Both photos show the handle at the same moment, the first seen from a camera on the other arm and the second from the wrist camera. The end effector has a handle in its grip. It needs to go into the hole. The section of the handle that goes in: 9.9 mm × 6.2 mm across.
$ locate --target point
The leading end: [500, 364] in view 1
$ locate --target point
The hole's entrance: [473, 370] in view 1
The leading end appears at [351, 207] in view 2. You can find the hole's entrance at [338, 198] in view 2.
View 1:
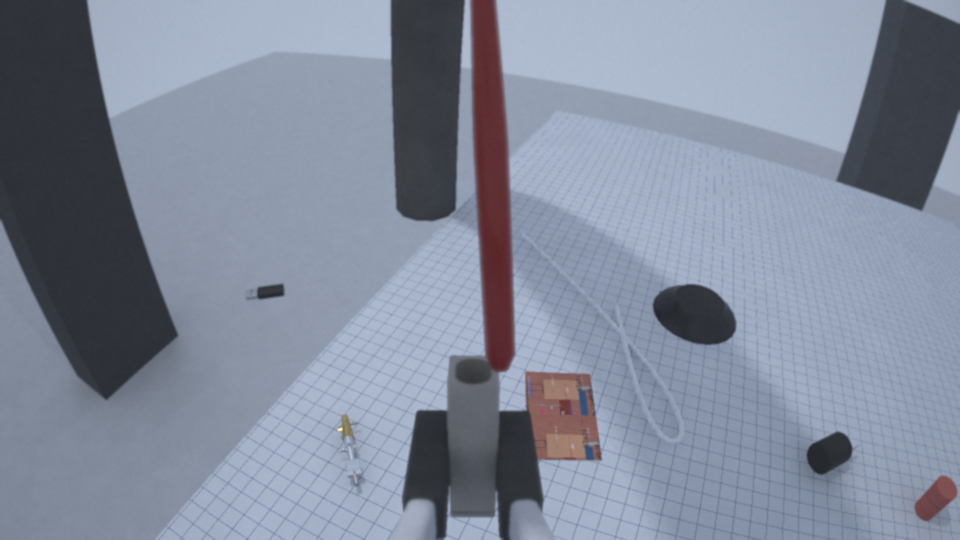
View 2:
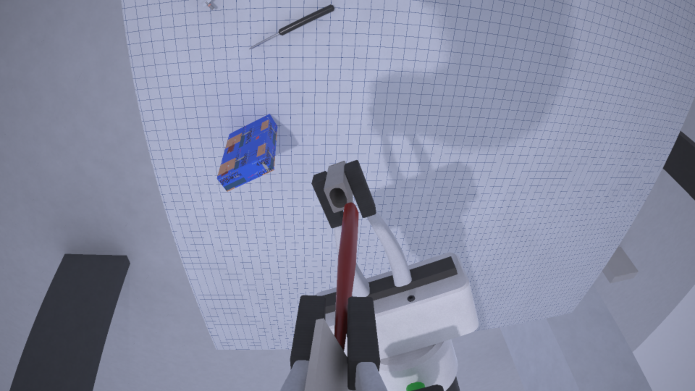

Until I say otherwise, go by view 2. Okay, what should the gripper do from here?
Tilt the handle's tail end 2° to the right and 5° toward the viewer, pivoting on its leading end. Move the handle 7.3 mm to the left and 2.8 mm toward the viewer. Then guide it straight in.
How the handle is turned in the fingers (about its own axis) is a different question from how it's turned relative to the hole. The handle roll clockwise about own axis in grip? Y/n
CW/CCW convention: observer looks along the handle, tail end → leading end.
no
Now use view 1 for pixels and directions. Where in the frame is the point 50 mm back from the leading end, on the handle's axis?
[489, 118]
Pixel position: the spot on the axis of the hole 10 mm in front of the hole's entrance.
[473, 330]
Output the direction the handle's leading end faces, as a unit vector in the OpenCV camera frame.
[0.05, 0.93, 0.37]
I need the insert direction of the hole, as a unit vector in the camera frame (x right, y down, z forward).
[-0.01, 0.95, 0.31]
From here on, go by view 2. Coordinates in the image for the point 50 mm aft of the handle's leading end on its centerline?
[346, 266]
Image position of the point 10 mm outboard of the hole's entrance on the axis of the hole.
[337, 205]
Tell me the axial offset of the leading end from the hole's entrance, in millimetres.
4.6 mm
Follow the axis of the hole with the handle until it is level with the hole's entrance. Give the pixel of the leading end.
[351, 203]
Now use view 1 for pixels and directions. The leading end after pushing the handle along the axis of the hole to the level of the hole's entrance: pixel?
[499, 383]
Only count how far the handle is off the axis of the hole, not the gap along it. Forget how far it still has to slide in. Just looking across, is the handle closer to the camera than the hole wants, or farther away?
closer
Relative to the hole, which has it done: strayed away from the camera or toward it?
toward
